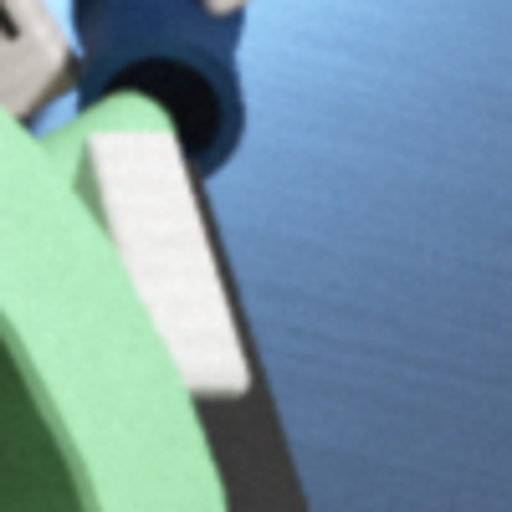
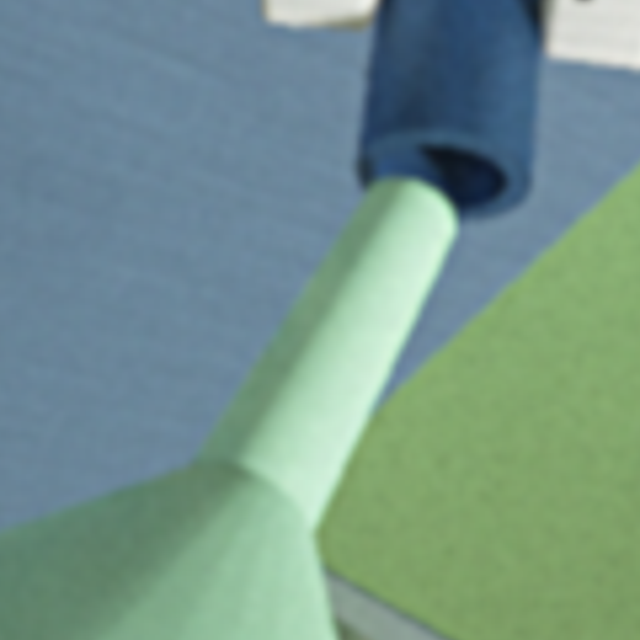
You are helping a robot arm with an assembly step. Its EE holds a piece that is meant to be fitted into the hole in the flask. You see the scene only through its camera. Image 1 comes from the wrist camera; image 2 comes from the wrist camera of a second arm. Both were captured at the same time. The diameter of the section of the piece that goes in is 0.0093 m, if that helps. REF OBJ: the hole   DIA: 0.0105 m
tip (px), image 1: [132, 136]
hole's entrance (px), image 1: [159, 113]
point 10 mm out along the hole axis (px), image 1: [160, 155]
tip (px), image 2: [409, 214]
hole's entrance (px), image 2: [443, 178]
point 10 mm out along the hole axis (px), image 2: [432, 290]
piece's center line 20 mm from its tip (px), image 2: [301, 406]
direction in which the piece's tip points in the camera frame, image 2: [0.35, -0.67, 0.65]
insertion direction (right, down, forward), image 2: [0.07, -0.87, 0.49]
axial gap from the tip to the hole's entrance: 3.8 mm
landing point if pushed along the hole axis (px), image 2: [413, 172]
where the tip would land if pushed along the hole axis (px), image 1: [132, 121]
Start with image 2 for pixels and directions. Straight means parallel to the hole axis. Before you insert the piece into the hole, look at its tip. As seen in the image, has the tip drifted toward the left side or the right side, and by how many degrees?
The right side, 17 degrees
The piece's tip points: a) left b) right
b
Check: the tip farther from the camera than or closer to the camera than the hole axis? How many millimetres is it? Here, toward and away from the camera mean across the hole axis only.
0.5 mm closer
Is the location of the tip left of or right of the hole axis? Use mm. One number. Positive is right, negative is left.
-2.4
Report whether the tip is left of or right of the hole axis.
left
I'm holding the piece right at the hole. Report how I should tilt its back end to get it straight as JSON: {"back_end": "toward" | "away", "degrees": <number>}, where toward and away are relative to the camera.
{"back_end": "away", "degrees": 13}
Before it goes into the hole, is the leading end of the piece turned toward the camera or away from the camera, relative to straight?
away
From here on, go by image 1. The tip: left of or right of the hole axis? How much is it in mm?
2.3 mm left
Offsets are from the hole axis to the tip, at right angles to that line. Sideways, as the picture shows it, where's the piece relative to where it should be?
Too far left
